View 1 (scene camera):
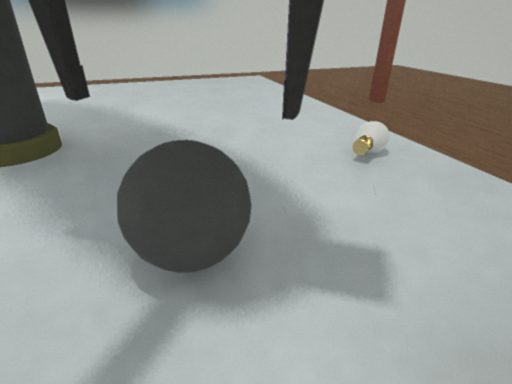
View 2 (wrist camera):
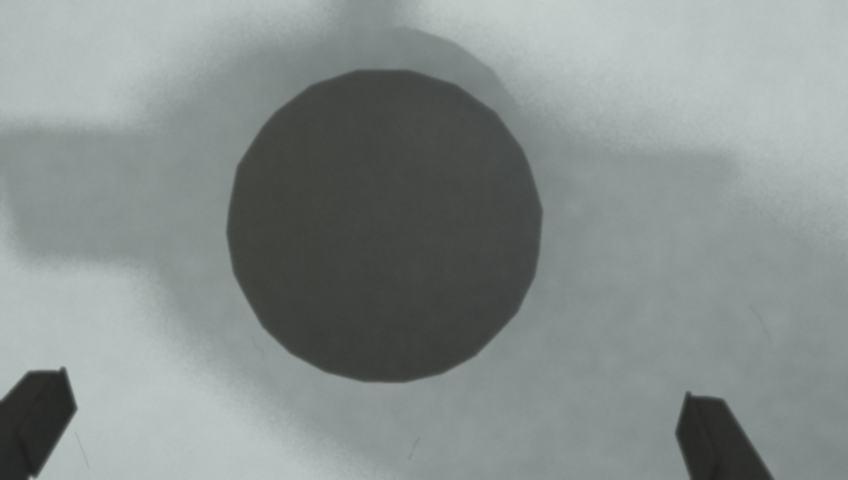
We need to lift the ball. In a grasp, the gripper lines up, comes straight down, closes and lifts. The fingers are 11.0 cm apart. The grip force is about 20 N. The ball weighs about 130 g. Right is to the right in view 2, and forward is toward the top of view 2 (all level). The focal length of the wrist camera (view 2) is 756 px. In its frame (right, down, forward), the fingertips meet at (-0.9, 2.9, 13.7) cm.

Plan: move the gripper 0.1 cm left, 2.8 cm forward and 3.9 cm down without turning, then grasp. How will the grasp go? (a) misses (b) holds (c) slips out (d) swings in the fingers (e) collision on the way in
c
